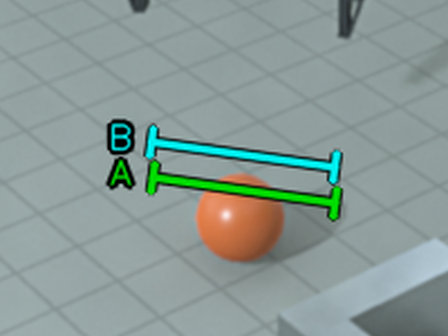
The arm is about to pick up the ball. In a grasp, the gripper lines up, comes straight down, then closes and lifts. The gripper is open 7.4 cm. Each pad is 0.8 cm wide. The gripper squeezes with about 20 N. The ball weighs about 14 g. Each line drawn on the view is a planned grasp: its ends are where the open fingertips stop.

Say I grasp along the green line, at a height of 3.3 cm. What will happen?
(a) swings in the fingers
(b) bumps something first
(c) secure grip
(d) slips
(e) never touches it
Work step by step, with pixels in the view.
Open fingertips: (153, 177) and (335, 203)
Way in: clear.
The fingers overlap it by 0.2 cm from their tips.
They meet a corner or a slope.
That's too steep for friction to hold.
Answer: d
